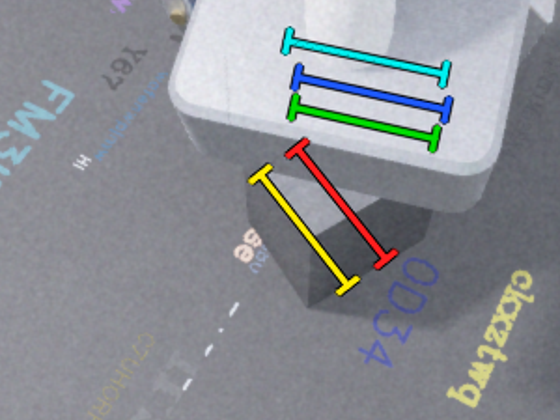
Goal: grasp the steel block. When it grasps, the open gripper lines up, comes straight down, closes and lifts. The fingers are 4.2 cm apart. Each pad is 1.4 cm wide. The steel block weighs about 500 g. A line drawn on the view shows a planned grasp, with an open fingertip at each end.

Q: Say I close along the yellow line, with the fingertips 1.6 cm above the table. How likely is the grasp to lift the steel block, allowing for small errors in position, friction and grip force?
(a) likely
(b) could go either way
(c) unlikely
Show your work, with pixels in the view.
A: Open fingertips: [260, 174] and [347, 285]
Way in: clear.
The fingers overlap it by 3.1 cm from their tips.
Width at the pads: 3.3 cm
Once gripped, the pads press on it head-on.
Weight: about 500 g
Center of mass: [339, 192], 1.3 cm horizontally from the middle of where it's gripped
The pads can hold that.
Answer: a
